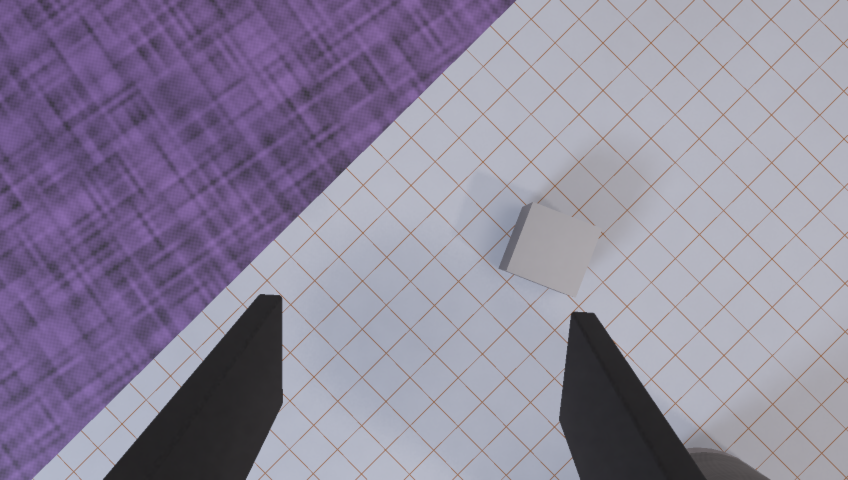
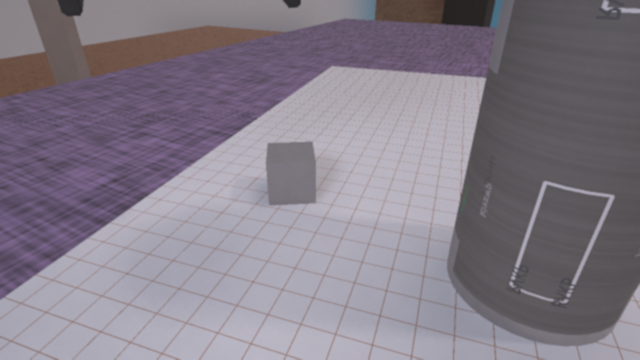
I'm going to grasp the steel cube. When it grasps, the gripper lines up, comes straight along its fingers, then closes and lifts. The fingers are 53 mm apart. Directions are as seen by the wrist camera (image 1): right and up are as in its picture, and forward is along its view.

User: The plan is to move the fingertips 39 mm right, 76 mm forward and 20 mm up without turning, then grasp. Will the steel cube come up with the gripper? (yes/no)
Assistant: yes

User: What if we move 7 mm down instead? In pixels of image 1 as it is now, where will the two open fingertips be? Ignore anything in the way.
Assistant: (284, 386) and (563, 402)

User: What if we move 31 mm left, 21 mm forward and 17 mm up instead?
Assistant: (164, 256) and (401, 270)
